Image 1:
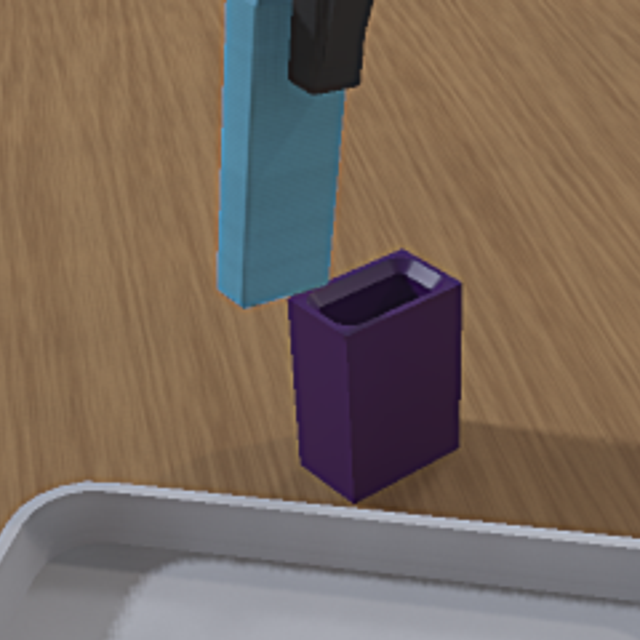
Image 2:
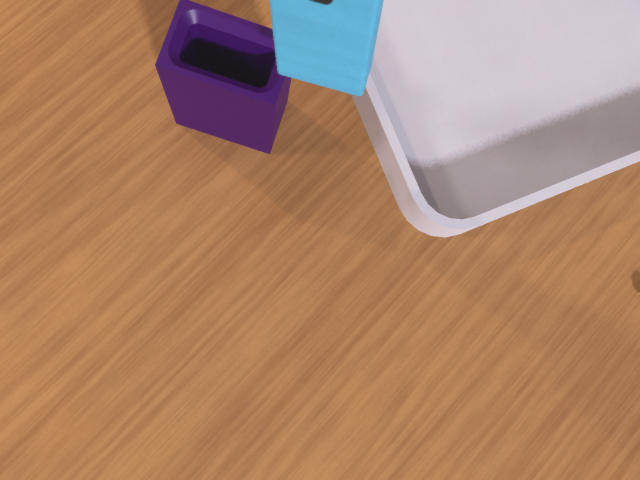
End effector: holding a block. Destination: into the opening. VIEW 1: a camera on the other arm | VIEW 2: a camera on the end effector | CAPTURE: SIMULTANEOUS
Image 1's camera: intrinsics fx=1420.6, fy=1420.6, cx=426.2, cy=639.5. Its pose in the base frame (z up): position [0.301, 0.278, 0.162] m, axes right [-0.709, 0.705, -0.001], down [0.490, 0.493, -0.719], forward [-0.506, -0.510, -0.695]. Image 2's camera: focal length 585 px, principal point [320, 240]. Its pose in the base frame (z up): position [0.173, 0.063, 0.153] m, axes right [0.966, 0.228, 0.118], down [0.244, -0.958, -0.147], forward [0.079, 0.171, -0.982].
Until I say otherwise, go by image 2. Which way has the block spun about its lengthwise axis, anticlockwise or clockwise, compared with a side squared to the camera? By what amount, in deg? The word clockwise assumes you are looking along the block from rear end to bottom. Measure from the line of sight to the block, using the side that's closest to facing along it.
15° clockwise
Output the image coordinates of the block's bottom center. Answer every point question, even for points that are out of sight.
[324, 70]
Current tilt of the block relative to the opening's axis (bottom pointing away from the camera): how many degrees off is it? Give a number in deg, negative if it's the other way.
-4
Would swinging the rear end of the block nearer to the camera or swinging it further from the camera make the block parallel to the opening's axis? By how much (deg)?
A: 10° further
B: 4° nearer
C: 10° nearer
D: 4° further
B
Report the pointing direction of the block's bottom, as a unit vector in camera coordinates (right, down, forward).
[-0.01, 0.23, 0.97]
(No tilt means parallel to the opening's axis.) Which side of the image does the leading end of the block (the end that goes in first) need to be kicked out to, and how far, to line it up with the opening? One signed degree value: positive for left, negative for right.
6°
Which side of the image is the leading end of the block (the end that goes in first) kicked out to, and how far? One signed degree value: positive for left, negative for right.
-6°
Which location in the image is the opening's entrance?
[227, 51]
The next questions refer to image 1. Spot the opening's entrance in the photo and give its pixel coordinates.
[375, 290]
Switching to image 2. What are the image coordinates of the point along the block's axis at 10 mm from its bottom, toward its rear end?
[325, 42]
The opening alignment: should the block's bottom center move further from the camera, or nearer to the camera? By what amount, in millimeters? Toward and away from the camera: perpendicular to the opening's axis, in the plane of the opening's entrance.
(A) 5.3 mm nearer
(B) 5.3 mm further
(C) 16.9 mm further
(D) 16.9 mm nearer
B
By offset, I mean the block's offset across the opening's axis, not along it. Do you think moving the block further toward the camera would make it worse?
Yes
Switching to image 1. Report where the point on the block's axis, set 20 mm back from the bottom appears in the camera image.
[280, 171]
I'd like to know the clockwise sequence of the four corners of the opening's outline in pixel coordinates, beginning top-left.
[313, 299], [400, 261], [436, 281], [349, 321]
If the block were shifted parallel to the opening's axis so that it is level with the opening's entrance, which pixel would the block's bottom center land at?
[276, 331]
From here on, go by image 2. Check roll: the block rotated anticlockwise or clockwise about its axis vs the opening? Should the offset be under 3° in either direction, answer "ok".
ok
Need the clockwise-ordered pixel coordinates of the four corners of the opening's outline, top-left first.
[190, 15], [279, 46], [265, 86], [175, 56]
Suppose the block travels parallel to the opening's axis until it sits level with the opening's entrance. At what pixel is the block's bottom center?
[319, 86]
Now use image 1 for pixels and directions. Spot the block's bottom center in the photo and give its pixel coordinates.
[273, 290]
